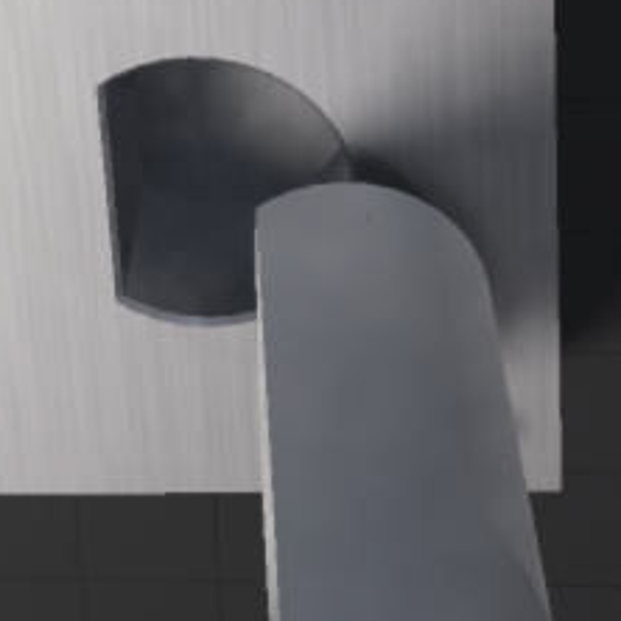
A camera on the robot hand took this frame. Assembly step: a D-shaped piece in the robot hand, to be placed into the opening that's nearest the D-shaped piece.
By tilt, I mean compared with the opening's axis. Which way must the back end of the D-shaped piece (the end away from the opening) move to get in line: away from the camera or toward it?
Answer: Away from the camera
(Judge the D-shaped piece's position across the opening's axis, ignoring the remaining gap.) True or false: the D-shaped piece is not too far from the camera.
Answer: False
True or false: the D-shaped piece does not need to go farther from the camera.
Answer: True
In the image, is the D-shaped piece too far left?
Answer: No
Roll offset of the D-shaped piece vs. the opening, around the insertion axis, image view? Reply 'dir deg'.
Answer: cw 3
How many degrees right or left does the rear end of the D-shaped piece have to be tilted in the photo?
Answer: 5° left.
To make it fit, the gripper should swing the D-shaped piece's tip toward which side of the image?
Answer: Right
